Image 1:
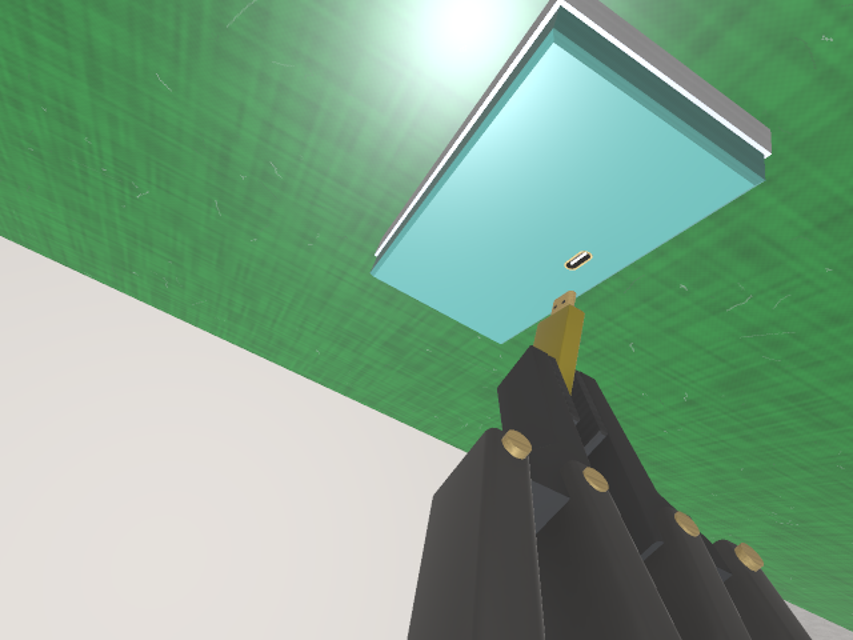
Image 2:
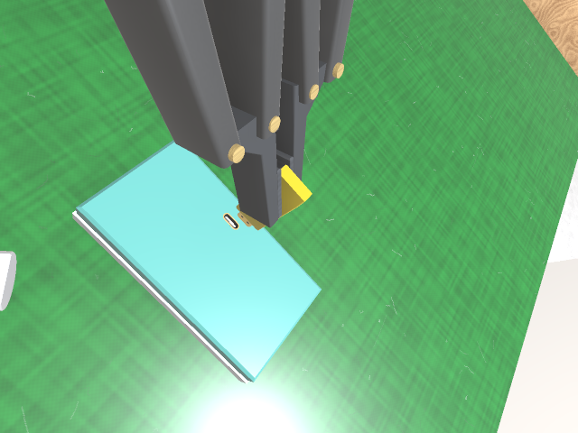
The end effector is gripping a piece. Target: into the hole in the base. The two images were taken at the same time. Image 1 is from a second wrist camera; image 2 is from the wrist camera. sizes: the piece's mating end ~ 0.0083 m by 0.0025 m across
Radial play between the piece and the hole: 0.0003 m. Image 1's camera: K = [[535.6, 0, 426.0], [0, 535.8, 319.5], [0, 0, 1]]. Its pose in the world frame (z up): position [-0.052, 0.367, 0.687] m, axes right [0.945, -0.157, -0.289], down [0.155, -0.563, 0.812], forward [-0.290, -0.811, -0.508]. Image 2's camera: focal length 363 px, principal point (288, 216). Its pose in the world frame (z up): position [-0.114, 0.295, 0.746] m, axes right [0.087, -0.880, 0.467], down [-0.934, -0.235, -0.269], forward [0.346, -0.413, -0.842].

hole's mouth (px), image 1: (578, 260)
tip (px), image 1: (564, 297)
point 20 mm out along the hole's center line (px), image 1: (566, 318)
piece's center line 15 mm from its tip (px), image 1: (555, 342)
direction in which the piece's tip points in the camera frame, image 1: [0.29, -0.81, 0.51]
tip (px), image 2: (244, 219)
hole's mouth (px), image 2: (231, 221)
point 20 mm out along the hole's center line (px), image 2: (246, 209)
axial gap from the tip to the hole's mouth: 1.1 cm
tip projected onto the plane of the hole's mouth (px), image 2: (235, 225)
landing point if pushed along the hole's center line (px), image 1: (571, 265)
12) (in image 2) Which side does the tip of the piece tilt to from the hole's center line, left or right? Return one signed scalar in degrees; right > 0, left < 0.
0
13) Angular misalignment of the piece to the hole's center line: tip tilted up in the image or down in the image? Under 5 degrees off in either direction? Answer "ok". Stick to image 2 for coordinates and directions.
ok
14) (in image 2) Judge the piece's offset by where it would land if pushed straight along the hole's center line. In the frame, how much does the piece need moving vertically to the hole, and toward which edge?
2 mm, toward the top edge
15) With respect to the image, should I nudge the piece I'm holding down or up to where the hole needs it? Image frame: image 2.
up
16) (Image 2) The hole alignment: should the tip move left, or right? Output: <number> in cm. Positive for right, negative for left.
-0.2
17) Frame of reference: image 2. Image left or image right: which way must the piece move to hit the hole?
Image left
